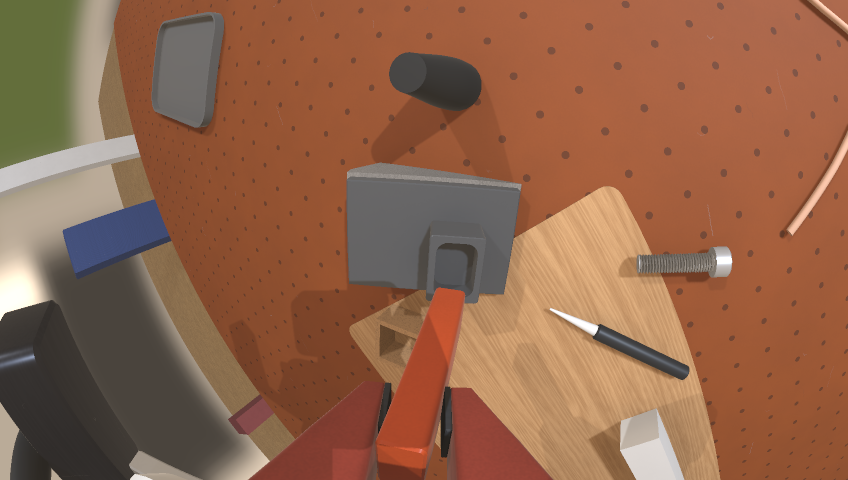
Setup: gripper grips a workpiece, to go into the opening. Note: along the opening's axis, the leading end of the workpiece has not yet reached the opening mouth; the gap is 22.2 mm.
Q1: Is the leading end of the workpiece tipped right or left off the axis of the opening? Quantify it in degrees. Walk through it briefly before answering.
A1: Leading end at [448, 310]
50 mm back along its center line: [422, 396]
If it were straight, that would be at [451, 401]
The difference has a component of 28.7 px left
At about 3.37 px/mm, that's 28.7 / 3.37 = 8.5 mm
Its rear end leans asin(8.5 / 50) = 10° that way, so its leading end points right
=> 10° right
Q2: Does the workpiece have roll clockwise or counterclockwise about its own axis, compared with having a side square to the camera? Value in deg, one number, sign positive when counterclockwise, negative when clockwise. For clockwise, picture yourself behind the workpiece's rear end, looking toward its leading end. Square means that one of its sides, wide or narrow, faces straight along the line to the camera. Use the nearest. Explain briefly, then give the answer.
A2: Across its leading end, its midline runs from [435, 308] to [461, 312]
Square to the camera, that would run from [436, 306] to [461, 313]
So it's rolled about 8° counterclockwise
=> 8
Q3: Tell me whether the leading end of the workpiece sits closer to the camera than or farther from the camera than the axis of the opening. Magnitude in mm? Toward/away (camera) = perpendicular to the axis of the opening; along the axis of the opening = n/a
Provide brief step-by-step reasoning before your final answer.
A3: Leading end at [448, 310], opening at [455, 271]
Gap along the axis ≈ 22.2 mm
Pushed straight in, it lands at [447, 284]
Its miss has a component of 12.3 px farther from the camera
Scale that way ≈ 1.86 px/mm
Offset = 12.3 / 1.86 = 6.6 mm
=> 6.6 mm farther
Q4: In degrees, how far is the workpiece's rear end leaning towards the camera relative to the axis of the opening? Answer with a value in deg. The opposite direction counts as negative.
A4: 2
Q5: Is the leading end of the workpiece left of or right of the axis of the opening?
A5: left
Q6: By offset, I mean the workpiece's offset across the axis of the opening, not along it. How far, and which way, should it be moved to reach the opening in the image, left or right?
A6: 4.1 mm right
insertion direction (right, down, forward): [0.03, -0.36, 0.93]
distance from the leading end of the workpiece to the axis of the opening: 7.8 mm
